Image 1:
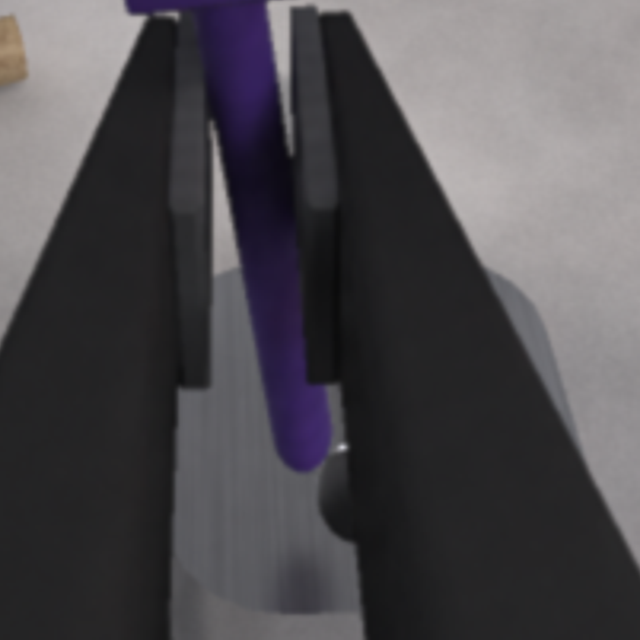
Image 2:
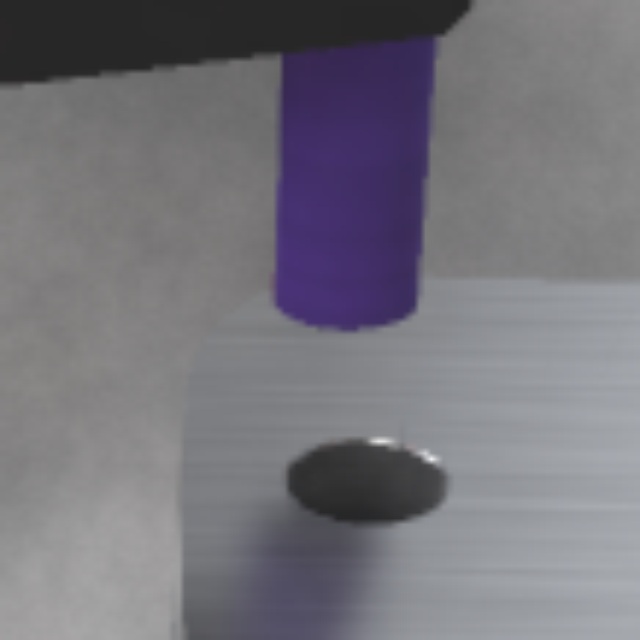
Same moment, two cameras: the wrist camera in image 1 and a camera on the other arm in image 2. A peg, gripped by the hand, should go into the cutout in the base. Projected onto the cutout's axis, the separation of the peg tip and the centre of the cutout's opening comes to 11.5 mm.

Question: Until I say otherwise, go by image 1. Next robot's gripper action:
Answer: Tilt the peg's upper end 6 deg right and 2 deg away from the camera, pivoting on its tip. Move the peg 4.9 mm right and 2.6 mm away from the camera. Then push it straight in.
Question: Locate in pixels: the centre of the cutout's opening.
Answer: (352, 492)
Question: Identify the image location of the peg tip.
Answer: (302, 432)
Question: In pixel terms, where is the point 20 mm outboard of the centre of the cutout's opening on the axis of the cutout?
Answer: (355, 347)
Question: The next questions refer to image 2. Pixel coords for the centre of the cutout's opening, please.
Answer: (366, 481)
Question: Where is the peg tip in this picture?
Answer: (345, 307)
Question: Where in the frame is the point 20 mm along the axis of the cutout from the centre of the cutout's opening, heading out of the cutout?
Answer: (393, 274)
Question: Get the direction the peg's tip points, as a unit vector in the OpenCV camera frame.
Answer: [-0.03, 0.76, 0.65]
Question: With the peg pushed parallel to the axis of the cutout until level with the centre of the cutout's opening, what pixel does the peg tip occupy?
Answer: (332, 423)
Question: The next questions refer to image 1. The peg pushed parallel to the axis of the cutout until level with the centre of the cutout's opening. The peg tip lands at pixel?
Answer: (303, 514)
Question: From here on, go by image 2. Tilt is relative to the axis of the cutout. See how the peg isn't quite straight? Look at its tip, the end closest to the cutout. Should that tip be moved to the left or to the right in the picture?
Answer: Left
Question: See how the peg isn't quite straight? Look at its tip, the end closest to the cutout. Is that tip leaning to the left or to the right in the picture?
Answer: Right
